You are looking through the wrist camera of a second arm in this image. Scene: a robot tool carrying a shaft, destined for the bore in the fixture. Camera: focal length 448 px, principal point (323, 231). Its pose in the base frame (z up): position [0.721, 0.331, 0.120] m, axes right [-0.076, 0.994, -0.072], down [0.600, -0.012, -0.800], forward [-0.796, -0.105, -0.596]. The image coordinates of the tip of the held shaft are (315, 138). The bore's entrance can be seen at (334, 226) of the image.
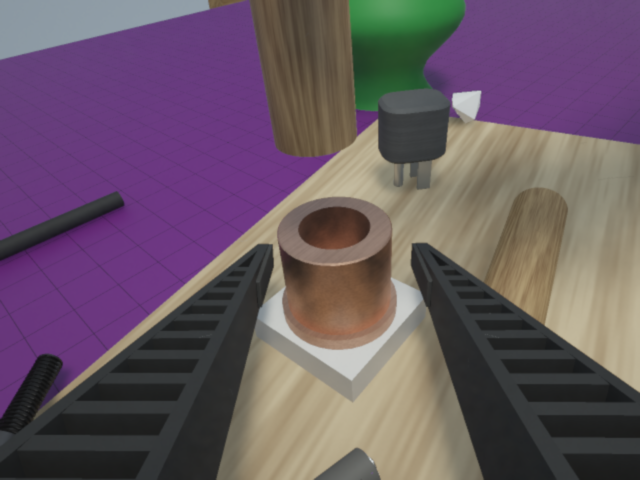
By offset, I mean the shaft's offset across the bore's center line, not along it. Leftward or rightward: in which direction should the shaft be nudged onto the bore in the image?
Rightward

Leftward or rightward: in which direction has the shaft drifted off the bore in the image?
Leftward

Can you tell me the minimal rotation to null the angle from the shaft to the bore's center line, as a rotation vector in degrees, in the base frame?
[-2, 1, 0]

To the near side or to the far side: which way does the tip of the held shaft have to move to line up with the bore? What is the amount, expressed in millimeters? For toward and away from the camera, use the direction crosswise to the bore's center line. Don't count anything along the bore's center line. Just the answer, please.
far side, 0.3 mm

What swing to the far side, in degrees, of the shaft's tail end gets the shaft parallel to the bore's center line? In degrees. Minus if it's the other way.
-1

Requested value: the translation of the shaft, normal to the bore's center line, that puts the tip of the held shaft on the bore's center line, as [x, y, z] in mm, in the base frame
[-0.7, 3.0, 0.0]

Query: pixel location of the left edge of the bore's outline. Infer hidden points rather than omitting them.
(298, 229)

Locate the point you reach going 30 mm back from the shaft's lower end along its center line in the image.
(300, 8)

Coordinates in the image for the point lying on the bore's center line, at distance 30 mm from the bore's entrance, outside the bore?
(327, 130)

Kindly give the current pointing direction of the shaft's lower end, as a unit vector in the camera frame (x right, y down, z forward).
[0.10, 0.81, 0.58]

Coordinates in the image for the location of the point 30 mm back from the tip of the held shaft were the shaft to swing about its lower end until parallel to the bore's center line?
(304, 8)

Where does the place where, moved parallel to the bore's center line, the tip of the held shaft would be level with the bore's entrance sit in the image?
(323, 228)

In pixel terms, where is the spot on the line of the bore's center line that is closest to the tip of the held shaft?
(327, 136)

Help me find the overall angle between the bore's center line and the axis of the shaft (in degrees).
2°
